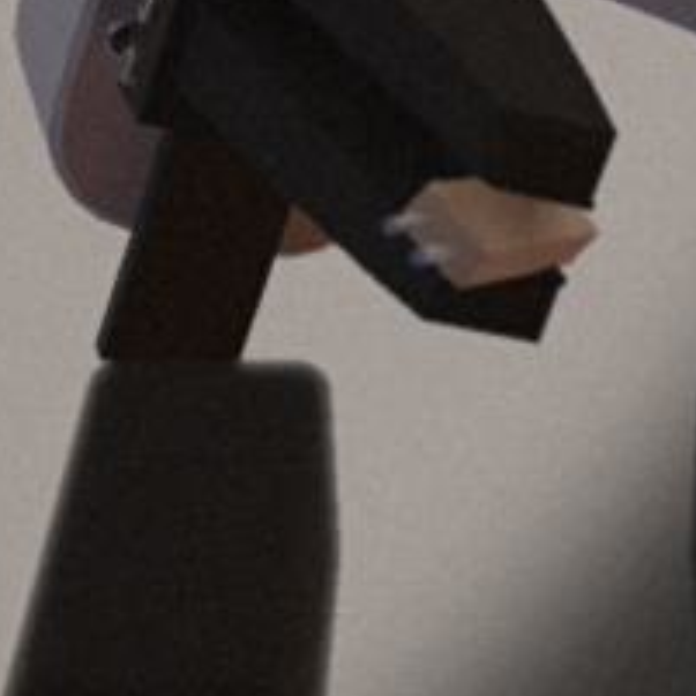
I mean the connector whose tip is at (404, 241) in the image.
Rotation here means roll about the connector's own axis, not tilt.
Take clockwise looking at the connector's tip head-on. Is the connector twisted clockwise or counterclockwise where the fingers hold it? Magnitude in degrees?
clockwise, 21°
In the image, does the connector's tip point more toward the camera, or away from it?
toward
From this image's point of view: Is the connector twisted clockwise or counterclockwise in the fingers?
clockwise
